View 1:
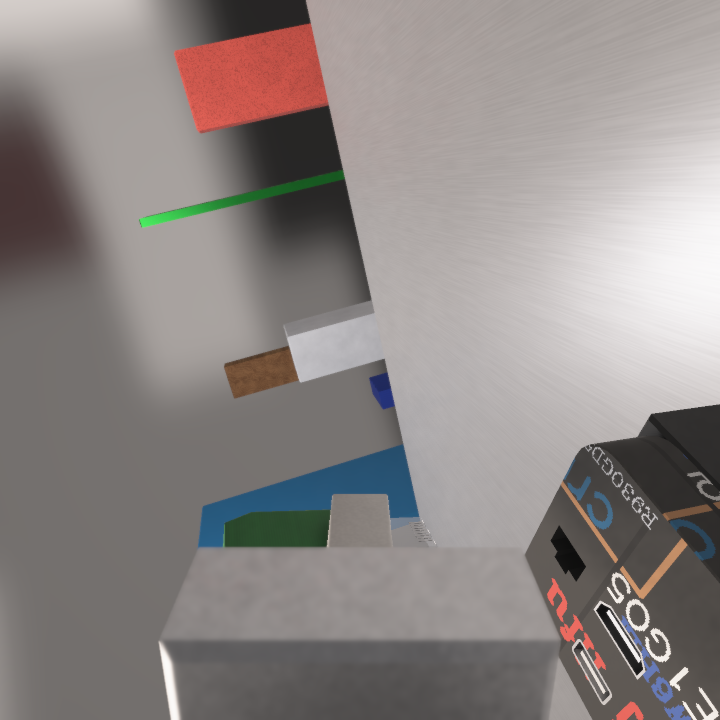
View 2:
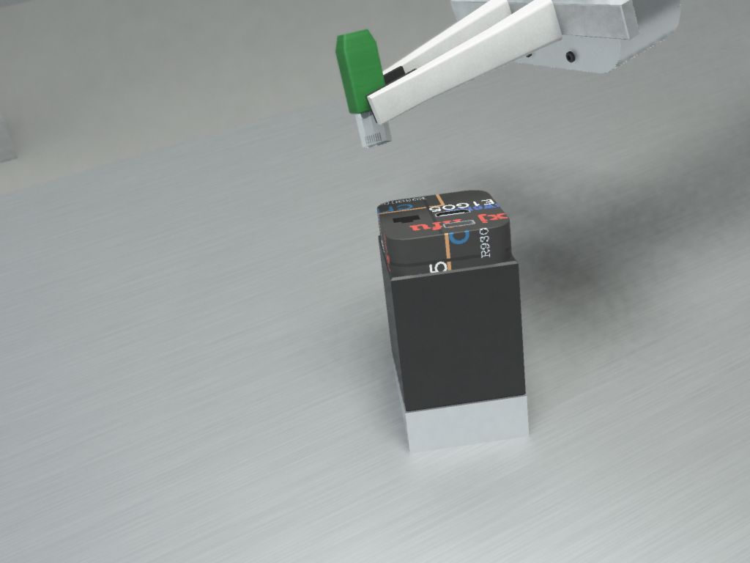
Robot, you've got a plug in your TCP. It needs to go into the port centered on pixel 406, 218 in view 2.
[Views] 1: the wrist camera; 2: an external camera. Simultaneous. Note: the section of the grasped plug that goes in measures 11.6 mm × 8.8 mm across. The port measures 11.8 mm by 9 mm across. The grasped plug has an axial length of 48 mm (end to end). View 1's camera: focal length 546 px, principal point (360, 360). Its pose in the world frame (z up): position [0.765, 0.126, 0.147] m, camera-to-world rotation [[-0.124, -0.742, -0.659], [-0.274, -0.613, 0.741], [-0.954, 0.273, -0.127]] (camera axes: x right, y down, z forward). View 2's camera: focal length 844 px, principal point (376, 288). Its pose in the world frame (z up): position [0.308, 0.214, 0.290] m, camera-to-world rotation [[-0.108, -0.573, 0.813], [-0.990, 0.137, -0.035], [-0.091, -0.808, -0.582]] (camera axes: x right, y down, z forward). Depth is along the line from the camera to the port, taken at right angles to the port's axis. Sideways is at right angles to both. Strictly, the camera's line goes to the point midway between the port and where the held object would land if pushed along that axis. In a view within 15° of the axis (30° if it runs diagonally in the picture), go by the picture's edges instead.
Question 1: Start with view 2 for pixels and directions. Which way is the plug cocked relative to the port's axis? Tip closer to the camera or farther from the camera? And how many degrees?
Closer, 4°
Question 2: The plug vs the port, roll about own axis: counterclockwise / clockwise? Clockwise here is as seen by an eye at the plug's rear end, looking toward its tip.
Counterclockwise
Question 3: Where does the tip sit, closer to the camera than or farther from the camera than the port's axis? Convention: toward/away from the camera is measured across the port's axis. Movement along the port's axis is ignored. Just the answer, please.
Farther
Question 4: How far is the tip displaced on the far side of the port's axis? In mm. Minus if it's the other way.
1
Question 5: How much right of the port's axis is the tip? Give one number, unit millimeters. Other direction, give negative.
-9
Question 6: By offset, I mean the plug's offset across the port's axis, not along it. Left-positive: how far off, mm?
9 mm
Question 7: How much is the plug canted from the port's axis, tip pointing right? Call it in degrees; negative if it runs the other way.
6
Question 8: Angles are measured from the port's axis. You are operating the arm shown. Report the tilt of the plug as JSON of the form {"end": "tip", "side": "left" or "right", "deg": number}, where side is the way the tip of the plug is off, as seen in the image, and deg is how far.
{"end": "tip", "side": "right", "deg": 6}
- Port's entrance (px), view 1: (567, 553)
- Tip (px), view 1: (427, 542)
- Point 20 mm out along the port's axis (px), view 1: (496, 568)
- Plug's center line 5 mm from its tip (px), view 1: (407, 543)
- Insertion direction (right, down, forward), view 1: [0.96, -0.08, 0.28]
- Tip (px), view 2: (377, 144)
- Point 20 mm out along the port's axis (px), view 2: (401, 175)
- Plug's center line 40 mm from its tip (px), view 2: (356, 50)
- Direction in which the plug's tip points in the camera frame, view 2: [0.22, 0.93, 0.29]
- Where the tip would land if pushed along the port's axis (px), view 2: (386, 220)
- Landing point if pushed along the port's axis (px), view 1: (550, 518)
